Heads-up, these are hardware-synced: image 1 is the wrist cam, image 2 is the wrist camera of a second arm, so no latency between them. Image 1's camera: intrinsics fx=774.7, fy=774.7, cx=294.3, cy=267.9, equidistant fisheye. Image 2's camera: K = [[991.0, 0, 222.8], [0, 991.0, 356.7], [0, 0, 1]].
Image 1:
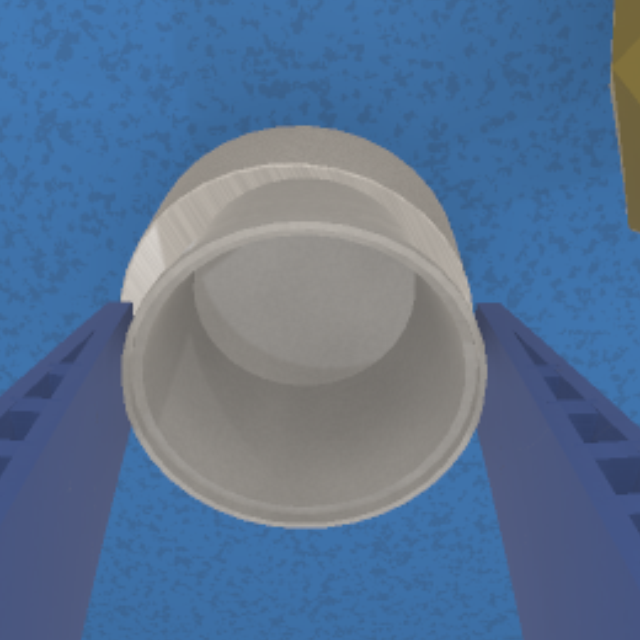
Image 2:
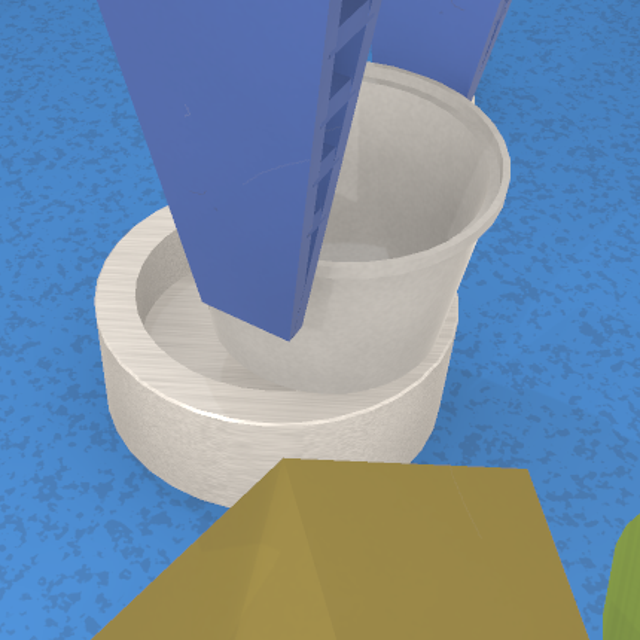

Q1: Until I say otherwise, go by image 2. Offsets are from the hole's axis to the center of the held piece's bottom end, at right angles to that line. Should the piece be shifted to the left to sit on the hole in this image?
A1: Yes
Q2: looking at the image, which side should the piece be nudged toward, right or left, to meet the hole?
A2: left
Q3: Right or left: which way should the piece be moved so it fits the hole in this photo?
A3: left
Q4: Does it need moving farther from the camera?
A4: Yes.
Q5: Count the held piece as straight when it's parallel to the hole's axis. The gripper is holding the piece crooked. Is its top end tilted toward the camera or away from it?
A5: toward
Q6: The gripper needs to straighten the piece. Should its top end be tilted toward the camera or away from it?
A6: away
